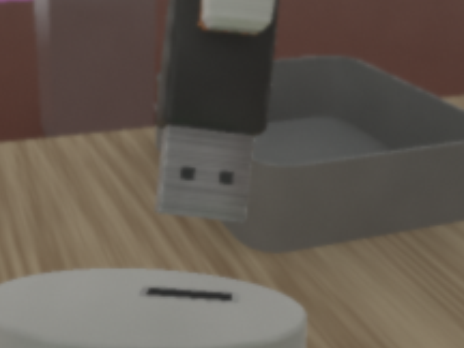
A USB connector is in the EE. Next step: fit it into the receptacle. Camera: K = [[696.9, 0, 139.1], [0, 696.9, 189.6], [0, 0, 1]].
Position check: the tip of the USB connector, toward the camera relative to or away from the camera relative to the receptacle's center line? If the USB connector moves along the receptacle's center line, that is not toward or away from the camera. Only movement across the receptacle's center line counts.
toward
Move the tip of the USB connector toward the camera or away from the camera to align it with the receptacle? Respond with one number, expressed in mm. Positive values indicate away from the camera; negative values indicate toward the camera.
+4.8
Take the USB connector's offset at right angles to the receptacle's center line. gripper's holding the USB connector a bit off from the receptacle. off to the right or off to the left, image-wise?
to the right
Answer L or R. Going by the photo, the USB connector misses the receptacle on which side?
R
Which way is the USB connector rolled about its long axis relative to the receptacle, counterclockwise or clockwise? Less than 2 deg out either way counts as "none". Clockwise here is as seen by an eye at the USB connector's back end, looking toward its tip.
counterclockwise
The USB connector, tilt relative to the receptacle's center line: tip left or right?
left
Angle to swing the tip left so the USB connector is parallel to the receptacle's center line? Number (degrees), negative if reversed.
-3
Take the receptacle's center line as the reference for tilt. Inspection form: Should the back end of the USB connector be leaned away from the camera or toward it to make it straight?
The back end should be leaned 6° toward the camera.
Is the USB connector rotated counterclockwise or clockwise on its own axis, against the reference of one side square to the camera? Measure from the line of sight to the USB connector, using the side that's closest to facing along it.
counterclockwise
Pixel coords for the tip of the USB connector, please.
[199, 217]
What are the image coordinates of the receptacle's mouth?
[189, 294]
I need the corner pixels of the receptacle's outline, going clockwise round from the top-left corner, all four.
[149, 287], [232, 293], [231, 301], [145, 295]
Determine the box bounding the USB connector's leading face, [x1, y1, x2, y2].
[154, 212, 246, 222]
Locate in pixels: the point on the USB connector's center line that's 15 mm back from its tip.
[210, 109]
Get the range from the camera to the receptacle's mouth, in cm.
10.3 cm
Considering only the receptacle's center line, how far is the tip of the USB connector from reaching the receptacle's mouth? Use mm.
11.9 mm
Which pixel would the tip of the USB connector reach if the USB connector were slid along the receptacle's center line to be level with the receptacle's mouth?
[195, 302]
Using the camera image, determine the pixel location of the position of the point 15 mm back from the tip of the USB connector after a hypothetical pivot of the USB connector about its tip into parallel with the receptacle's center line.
[204, 107]
